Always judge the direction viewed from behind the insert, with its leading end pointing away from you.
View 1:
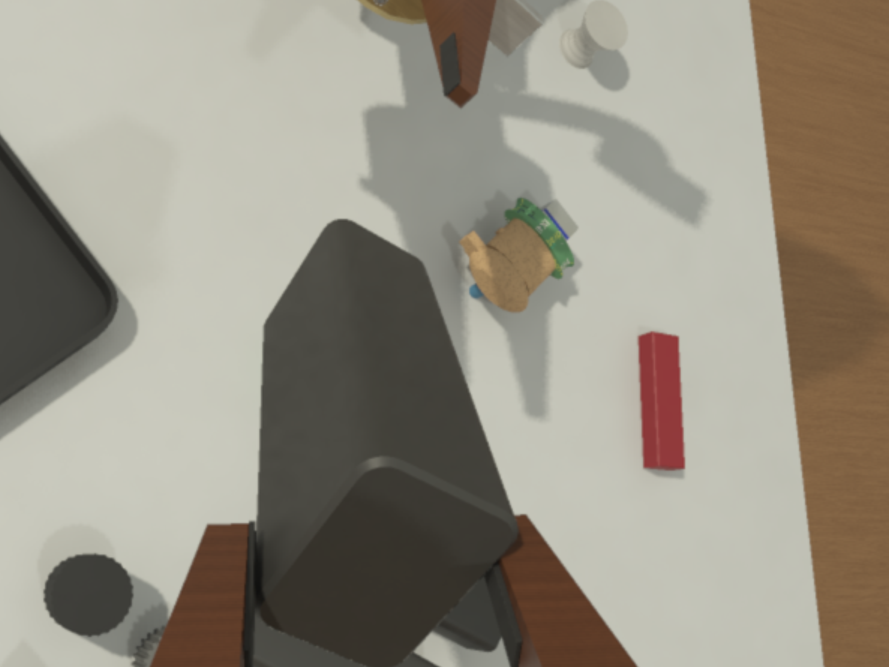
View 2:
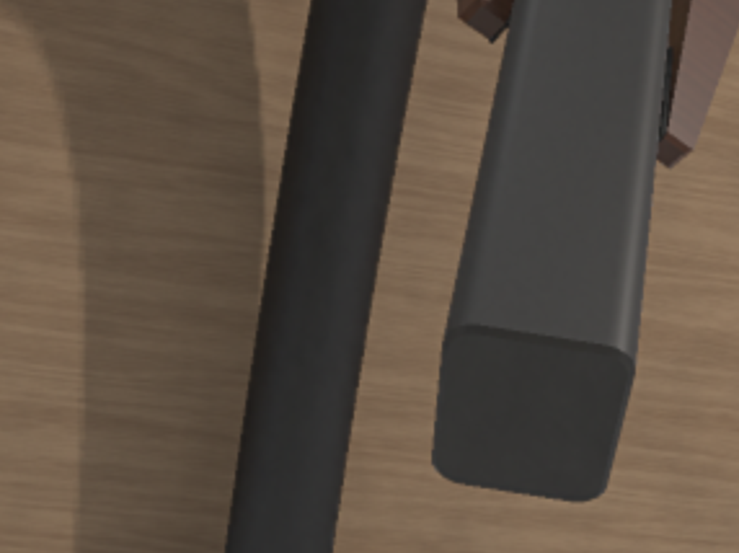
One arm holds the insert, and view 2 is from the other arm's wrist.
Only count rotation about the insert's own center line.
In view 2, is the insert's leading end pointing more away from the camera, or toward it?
toward
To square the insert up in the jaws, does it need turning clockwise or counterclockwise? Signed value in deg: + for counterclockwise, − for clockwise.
32
